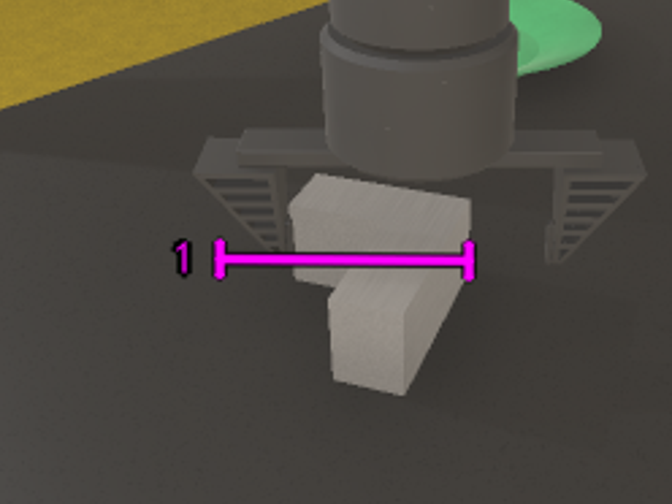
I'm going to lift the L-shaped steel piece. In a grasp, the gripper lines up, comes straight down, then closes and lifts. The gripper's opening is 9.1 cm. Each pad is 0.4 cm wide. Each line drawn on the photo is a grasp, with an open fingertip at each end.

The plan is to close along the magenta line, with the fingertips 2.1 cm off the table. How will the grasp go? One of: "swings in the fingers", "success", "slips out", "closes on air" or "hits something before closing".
success
